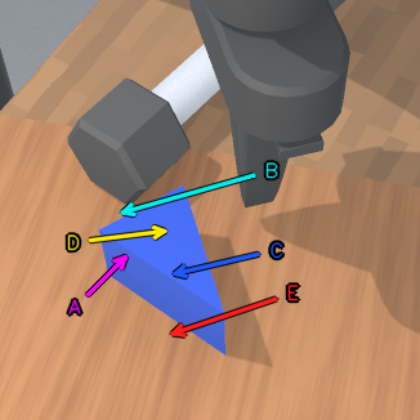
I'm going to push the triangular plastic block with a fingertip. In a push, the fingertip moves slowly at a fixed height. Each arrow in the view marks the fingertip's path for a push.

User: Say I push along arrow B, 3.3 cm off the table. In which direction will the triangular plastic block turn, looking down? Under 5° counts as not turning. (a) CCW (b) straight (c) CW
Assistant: a
